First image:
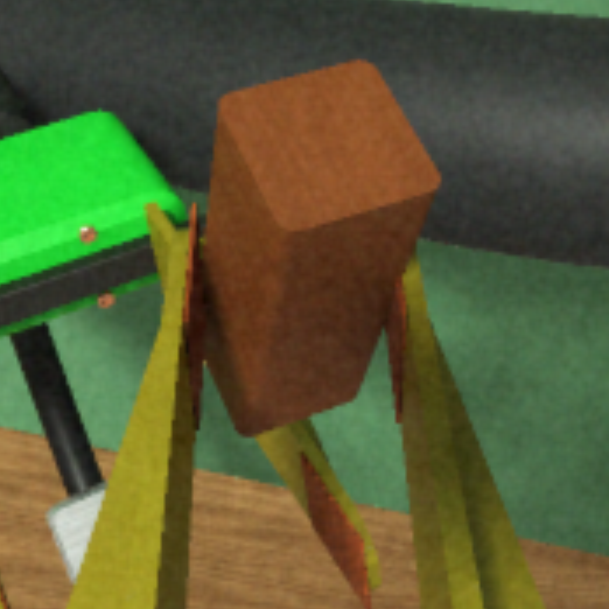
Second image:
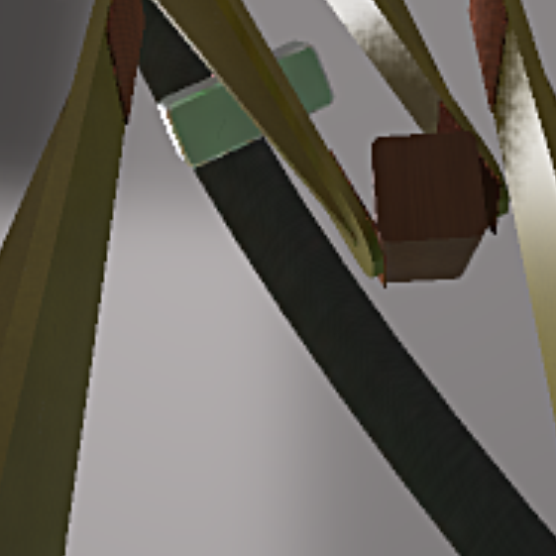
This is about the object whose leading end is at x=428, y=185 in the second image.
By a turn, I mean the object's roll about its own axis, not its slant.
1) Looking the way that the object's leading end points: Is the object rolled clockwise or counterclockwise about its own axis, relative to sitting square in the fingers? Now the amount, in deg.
Counterclockwise, 22 degrees
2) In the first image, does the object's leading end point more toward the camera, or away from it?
Away
